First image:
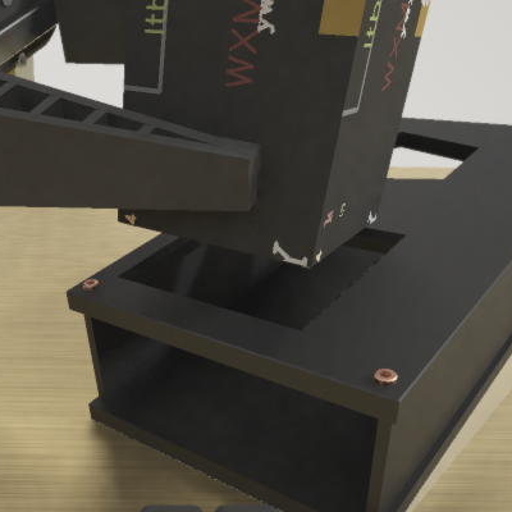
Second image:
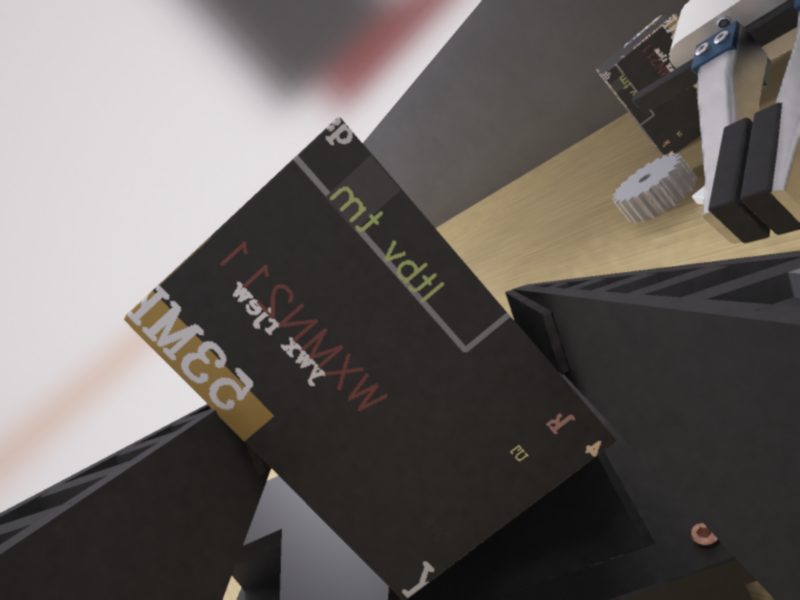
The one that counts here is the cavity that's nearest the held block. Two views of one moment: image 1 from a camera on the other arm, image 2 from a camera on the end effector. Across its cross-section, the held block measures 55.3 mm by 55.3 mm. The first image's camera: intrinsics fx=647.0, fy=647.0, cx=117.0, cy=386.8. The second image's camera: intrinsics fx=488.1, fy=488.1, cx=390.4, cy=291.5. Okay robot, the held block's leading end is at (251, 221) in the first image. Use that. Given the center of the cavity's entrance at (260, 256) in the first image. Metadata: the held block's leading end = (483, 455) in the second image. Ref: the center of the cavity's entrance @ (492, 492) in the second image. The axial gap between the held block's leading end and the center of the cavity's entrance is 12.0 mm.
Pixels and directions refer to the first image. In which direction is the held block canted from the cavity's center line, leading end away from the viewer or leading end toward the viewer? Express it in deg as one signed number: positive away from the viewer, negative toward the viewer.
-8
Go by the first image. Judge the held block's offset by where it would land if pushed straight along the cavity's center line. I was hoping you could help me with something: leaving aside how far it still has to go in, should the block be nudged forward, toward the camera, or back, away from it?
back
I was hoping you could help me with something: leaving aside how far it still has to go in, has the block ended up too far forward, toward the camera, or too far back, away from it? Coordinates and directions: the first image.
forward
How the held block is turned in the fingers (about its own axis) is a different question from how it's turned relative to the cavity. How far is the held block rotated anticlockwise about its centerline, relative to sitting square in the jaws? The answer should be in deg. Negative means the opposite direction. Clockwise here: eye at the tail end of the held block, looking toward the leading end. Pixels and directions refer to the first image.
-1
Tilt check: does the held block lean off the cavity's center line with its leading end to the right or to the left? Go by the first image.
Left
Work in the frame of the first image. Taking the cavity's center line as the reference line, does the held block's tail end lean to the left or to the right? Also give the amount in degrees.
9° right
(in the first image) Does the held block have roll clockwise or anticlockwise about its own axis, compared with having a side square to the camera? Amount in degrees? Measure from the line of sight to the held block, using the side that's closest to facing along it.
22° clockwise
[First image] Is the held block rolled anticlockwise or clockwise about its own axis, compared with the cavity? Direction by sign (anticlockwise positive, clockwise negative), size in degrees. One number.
7
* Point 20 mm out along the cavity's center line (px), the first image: (260, 190)
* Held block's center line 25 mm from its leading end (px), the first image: (265, 128)
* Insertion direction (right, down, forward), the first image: [0.13, 0.80, 0.59]
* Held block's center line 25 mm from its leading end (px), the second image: (420, 386)
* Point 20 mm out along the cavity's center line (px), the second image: (456, 435)
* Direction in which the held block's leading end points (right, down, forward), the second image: [0.66, 0.74, 0.13]
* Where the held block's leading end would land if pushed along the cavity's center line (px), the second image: (504, 490)
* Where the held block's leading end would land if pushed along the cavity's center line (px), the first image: (251, 259)
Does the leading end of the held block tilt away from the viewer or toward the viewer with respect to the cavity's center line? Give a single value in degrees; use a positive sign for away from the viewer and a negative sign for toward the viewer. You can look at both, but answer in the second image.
-6
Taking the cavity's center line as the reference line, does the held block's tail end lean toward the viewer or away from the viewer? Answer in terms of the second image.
Away
